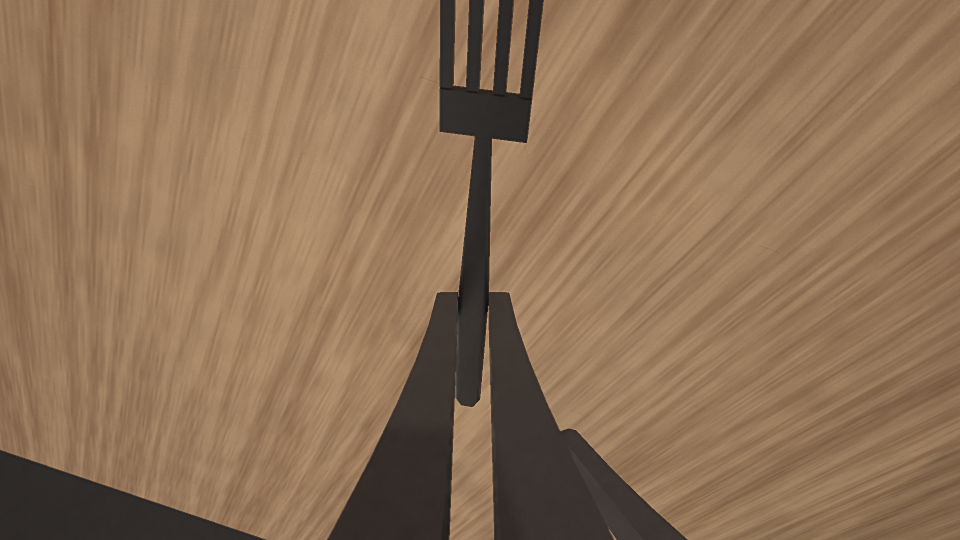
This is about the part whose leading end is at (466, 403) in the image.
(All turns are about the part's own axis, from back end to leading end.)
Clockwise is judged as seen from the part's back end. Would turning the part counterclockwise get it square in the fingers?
Yes

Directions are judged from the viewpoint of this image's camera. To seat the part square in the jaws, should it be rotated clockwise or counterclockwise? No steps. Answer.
Counterclockwise

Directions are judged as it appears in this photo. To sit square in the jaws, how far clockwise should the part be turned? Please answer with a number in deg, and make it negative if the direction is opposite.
-9
